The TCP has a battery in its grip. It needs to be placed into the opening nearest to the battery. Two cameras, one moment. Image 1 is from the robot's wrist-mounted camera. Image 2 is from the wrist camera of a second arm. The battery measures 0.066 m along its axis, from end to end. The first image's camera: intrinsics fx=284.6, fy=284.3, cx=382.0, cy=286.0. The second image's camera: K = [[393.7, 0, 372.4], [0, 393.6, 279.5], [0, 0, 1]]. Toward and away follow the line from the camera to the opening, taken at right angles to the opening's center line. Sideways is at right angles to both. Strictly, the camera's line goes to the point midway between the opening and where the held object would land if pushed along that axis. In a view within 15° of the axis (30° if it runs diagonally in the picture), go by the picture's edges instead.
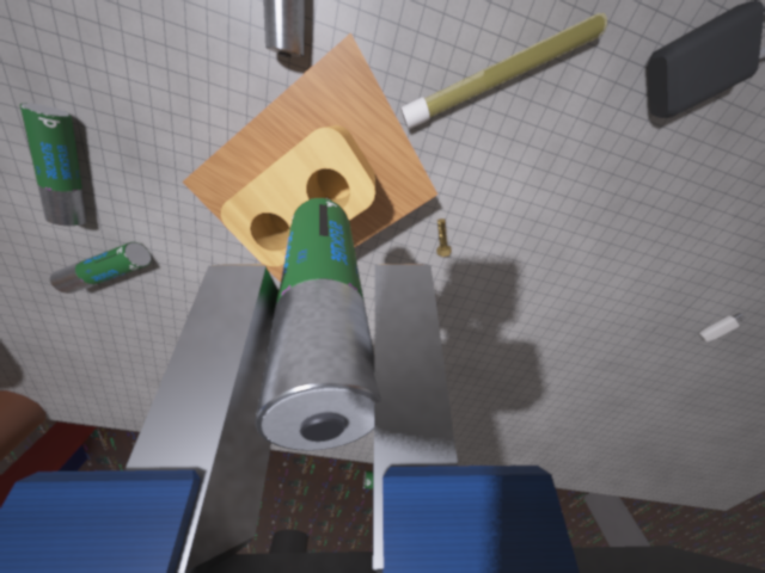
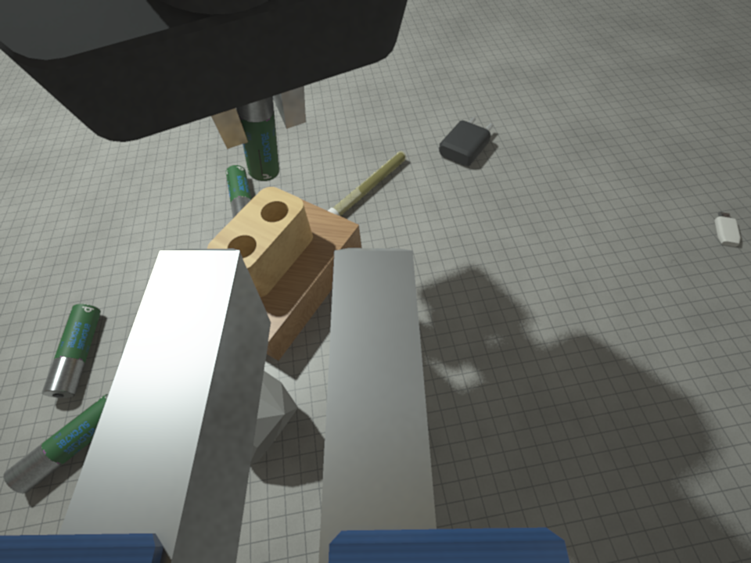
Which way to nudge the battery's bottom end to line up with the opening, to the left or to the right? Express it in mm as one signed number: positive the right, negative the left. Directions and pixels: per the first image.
-3.9

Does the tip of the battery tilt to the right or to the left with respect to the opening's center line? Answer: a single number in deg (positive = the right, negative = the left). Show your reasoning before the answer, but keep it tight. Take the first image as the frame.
Tip at (321, 225)
50 mm back along its center line: (322, 343)
If it were straight, that would be at (272, 320)
The difference has a component of 56.0 px to the right
At about 5.67 px/mm, that's 56.0 / 5.67 = 9.9 mm
Its rear end leans asin(9.9 / 50) = 11° that way, so its tip points to the left
=> -11

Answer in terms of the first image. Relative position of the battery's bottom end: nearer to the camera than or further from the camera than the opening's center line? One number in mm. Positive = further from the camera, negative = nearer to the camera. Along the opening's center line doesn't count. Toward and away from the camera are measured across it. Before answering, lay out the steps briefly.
The first image: tip at (321, 225), opening at (328, 191)
The second image: tip at (263, 170), opening at (274, 211)
Let g be the gap along the axis, d the offset away from the first image's camera, and s the offset to the right in the first image
s ≈ 3.9 mm
In the first image it looks 10.0 mm out along the axis: 0.26 g + 0.96 d - 0.05 s = 10.0
In the second image it looks 24.3 mm out along the axis: 0.7 g - 0.61 d - 0.38 s = 24.3
Solving: g = 37.3 mm, d = 0.5 mm
=> 0.5
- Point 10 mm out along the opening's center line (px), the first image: (324, 197)
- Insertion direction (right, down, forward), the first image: [-0.02, -0.51, 0.86]
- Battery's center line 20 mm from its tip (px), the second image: (260, 143)
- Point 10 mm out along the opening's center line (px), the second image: (270, 201)
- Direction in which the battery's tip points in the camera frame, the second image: [-0.14, 0.47, 0.87]
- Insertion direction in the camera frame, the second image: [0.05, 0.52, 0.85]
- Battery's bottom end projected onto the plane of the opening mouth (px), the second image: (279, 212)
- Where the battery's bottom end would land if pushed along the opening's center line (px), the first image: (335, 197)
